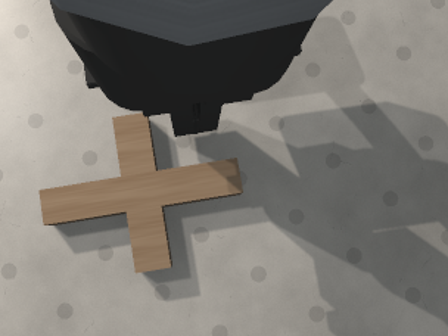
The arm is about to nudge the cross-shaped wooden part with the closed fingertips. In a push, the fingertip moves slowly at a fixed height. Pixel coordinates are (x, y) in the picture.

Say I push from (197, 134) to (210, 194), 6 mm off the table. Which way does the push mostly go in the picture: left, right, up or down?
down

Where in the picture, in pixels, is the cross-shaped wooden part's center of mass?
(142, 192)

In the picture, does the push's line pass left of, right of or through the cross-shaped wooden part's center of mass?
Right of it

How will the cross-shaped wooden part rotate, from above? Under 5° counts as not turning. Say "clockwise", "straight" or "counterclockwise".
clockwise
